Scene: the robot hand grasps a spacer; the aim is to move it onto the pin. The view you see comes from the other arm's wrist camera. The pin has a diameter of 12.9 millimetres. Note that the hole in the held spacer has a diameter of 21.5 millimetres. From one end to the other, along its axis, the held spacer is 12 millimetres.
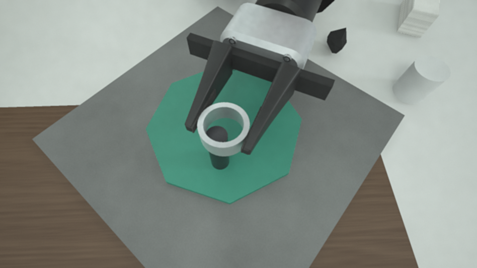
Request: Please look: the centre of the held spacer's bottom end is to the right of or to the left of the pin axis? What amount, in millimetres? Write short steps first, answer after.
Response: Leading end at [224, 134], pin at [216, 135]
Gap along the axis ≈ 0.5 mm
Pushed straight on, it lands at [224, 134]
Its miss has a component of 8.5 px to the right
Scale that way ≈ 1.76 px/mm
Offset = 8.5 / 1.76 = 4.8 mm
Answer: Right, 4.8 mm
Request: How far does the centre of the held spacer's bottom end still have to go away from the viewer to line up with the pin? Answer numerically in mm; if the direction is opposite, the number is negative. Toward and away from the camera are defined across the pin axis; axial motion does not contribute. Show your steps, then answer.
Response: Leading end at [224, 134], pin at [216, 135]
Gap along the axis ≈ 0.5 mm
Pushed straight on, it lands at [224, 134]
Its miss has a component of 0.2 px away from the viewer
Scale that way ≈ 1.56 px/mm
Offset = 0.2 / 1.56 = 0.1 mm
Answer: -0.1
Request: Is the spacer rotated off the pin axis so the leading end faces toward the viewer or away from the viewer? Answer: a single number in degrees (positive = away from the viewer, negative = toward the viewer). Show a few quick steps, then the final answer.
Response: If it were straight, the spacer would be seen about 27° from end-on
It's seen about 28° from end-on
Its rear end leans 28 - 27 = 1° away from the viewer, so its leading end points toward the viewer
Answer: -1
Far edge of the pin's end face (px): [215, 125]
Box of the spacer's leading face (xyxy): [200, 113, 249, 156]
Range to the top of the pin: 13.9 cm
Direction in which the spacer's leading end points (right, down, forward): [0.01, 0.46, 0.89]
